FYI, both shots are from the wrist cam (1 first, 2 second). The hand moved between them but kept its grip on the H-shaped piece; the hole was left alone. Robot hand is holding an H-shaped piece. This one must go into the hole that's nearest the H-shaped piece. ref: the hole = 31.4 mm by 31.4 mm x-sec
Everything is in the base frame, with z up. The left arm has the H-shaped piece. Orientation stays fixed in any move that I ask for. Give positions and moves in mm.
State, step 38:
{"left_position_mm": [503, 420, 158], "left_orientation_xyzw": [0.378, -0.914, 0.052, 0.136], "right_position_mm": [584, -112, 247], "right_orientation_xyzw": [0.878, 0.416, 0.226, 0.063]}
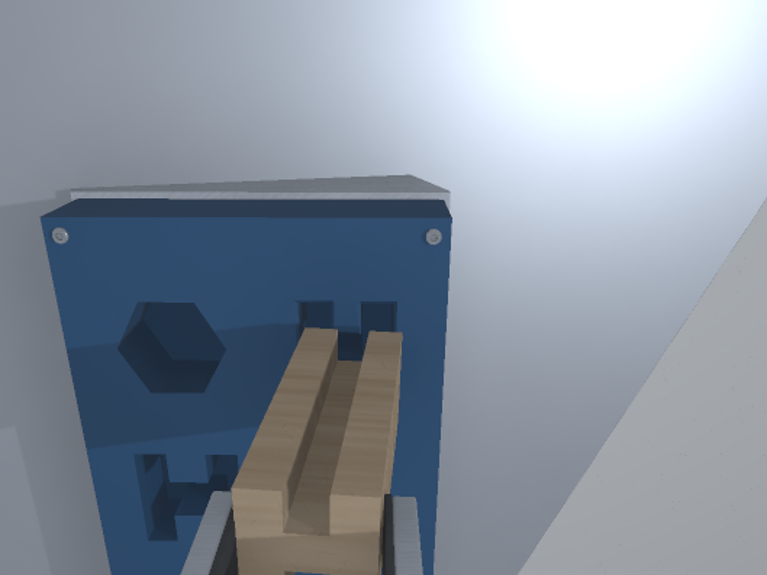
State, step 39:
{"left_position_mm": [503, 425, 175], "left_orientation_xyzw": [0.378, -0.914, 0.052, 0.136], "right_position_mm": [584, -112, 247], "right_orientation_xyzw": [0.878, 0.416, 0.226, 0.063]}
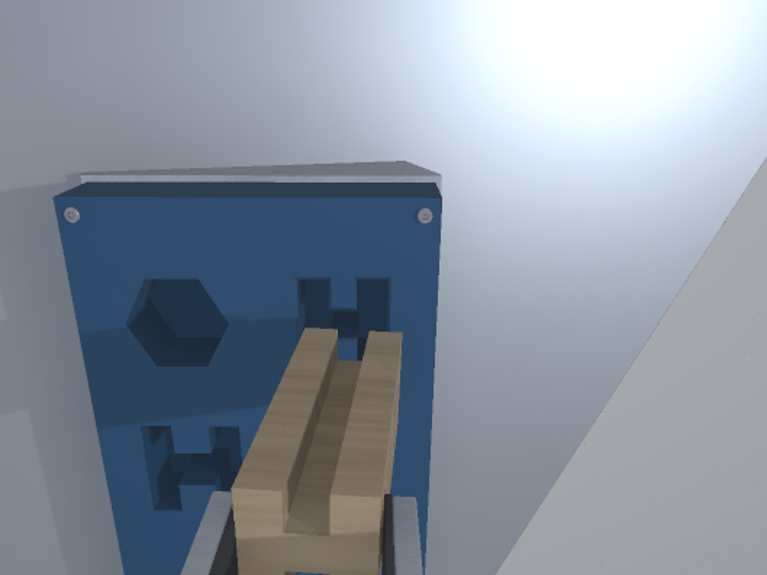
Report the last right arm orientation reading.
[0.878, 0.416, 0.226, 0.063]
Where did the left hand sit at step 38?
[503, 420, 158]
